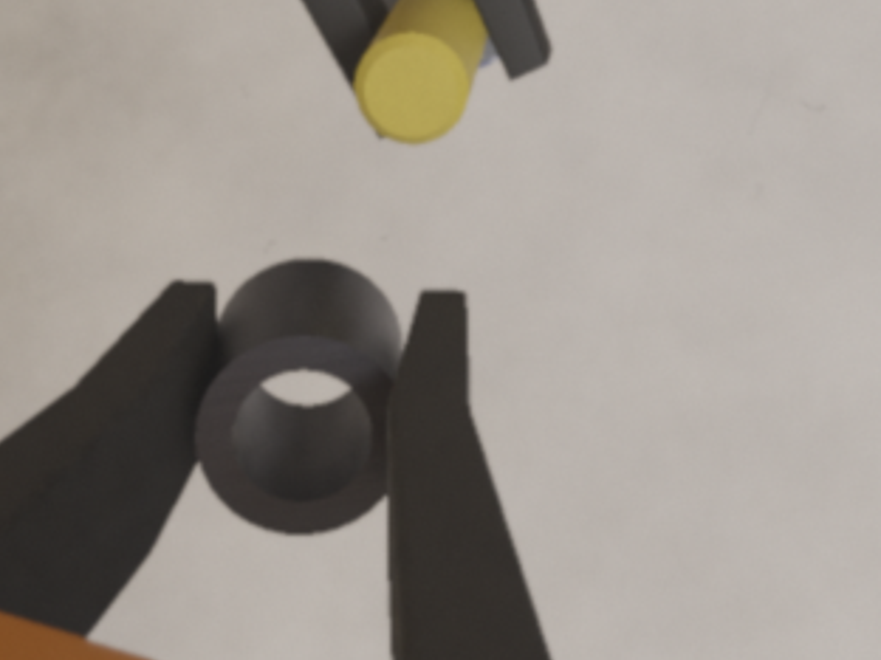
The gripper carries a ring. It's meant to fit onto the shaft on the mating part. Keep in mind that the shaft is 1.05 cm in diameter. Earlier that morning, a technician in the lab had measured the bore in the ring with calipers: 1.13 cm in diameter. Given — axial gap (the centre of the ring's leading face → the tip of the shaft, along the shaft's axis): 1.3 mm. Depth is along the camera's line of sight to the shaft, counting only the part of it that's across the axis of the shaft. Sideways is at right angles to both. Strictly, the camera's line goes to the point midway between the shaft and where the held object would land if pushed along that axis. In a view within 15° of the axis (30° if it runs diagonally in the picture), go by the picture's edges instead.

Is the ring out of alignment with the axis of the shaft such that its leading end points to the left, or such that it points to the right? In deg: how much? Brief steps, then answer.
Leading end at (308, 346)
10 mm back along its center line: (305, 393)
If it were straight, that would be at (288, 391)
The difference has a component of 15.6 px to the right
At about 11.6 px/mm, that's 15.6 / 11.6 = 1.3 mm
Its tail end leans asin(1.3 / 10) = 7° that way, so its leading end points to the left
Answer: 7° left

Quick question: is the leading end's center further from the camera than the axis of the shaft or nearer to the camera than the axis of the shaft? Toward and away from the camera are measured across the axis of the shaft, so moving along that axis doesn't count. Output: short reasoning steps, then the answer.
Leading end at (308, 346), shaft at (410, 91)
Gap along the axis ≈ 1.3 mm
Pushed straight on, it lands at (310, 340)
Its miss has a component of 268.0 px further from the camera
Scale that way ≈ 10.45 px/mm
Offset = 268.0 / 10.45 = 25.6 mm
Answer: Further

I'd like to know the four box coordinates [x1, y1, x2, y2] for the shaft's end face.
[364, 46, 456, 137]

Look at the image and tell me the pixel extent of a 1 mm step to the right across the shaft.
11.1

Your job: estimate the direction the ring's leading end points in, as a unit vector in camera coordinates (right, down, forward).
[-0.07, -0.16, 0.99]

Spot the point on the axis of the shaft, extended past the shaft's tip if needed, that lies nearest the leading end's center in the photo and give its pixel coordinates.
(408, 95)
